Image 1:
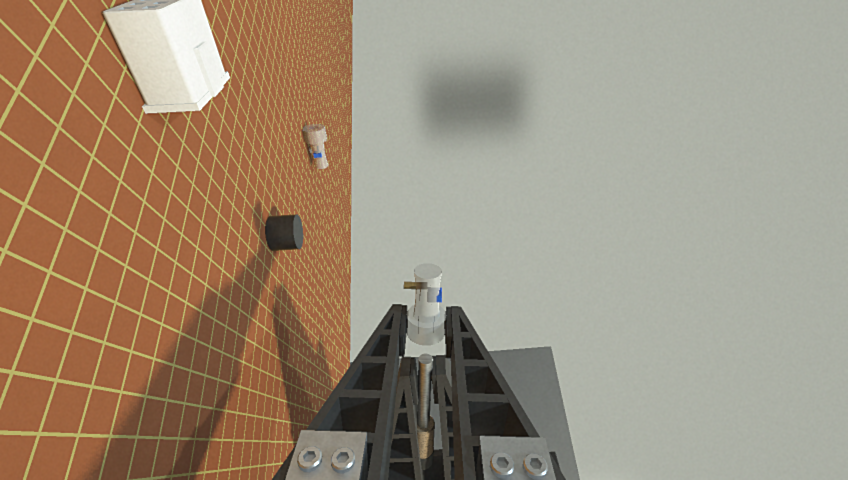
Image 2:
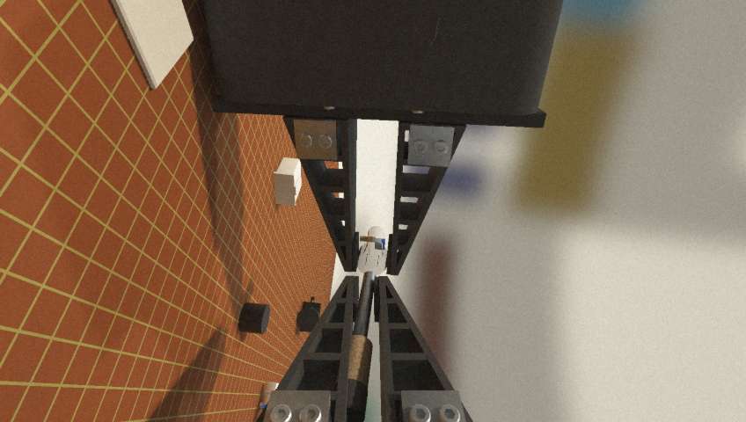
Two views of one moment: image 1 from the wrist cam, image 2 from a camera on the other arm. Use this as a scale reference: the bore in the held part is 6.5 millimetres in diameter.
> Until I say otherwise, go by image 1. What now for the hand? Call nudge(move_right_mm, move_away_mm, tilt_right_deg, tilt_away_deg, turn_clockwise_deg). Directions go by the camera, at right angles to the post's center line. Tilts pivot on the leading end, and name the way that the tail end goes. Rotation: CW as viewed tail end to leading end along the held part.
nudge(0.3, -2.1, 0, 0, 0)
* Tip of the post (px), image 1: (425, 358)
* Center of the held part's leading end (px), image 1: (425, 332)
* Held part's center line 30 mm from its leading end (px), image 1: (428, 271)
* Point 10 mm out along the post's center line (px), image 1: (426, 340)
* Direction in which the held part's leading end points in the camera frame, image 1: [-0.03, 0.87, 0.49]
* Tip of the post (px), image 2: (369, 276)
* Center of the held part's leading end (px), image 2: (371, 263)
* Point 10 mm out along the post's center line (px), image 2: (371, 263)
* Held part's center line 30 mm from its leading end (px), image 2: (376, 233)
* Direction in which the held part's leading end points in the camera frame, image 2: [-0.09, 0.47, -0.88]
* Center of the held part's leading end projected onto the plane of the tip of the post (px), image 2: (369, 279)
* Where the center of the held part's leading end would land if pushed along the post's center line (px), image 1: (425, 354)
